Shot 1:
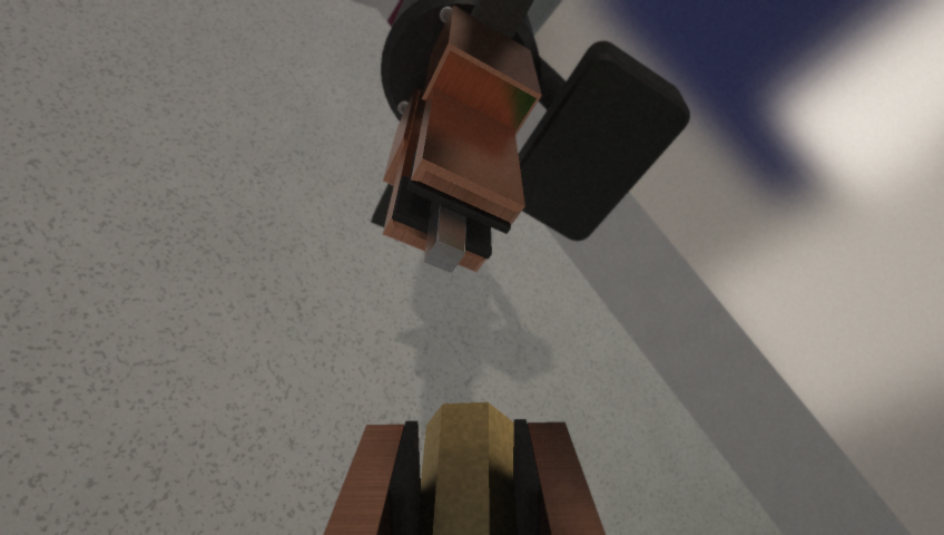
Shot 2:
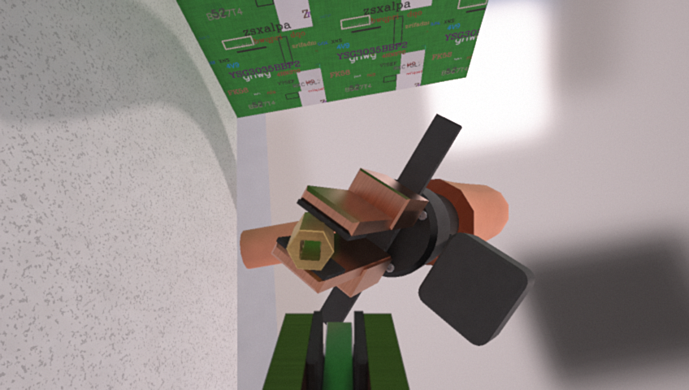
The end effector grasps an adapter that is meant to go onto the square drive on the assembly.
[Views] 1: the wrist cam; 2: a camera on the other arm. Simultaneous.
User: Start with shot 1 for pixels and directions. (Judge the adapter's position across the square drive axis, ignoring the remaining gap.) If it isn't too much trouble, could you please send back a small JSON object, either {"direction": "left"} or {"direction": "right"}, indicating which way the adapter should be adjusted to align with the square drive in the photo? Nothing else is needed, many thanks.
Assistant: {"direction": "left"}
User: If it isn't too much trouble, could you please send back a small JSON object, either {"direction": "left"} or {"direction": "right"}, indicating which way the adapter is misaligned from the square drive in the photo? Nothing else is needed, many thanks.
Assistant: {"direction": "right"}
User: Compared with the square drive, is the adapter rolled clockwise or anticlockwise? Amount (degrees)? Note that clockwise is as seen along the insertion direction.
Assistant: 4.4° anticlockwise
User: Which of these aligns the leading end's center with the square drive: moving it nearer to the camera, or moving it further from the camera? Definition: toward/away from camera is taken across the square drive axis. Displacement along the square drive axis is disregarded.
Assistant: Nearer
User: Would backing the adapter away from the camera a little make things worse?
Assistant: Yes
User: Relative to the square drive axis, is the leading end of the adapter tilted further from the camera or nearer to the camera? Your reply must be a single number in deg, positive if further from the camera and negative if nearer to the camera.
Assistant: -1.5
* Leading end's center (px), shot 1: (469, 422)
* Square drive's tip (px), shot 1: (444, 257)
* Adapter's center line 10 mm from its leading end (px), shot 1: (468, 480)
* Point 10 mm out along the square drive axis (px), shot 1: (441, 292)
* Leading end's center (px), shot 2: (310, 250)
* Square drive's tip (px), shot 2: (339, 333)
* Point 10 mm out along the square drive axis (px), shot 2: (339, 312)
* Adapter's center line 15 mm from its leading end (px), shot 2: (312, 235)
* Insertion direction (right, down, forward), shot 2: [0.00, 0.21, -0.98]
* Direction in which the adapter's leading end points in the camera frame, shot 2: [0.03, 0.21, -0.98]
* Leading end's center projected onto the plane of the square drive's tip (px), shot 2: (299, 292)
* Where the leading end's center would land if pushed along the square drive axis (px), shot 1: (470, 305)
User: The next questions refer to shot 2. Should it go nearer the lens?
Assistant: No
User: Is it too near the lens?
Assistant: Yes
